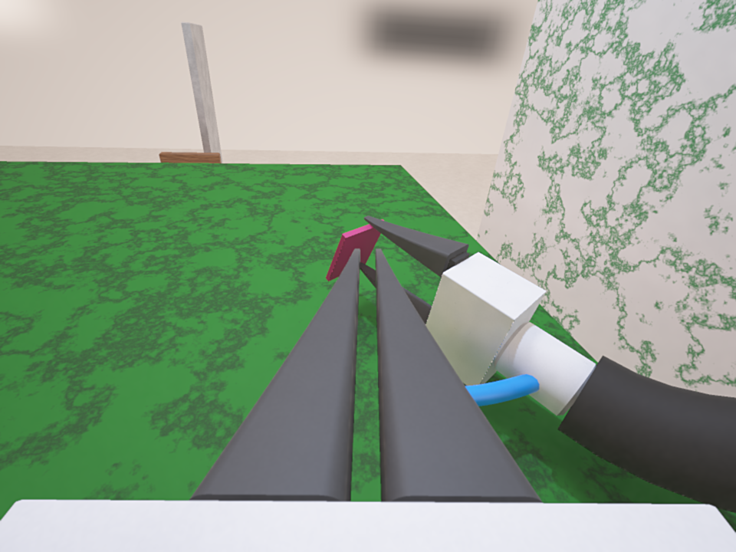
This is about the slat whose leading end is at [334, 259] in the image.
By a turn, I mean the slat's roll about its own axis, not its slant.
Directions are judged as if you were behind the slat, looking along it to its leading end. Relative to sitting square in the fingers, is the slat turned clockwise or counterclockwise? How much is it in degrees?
counterclockwise, 16.3°
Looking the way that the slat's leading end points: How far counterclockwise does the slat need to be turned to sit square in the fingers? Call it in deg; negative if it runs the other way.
-16.3
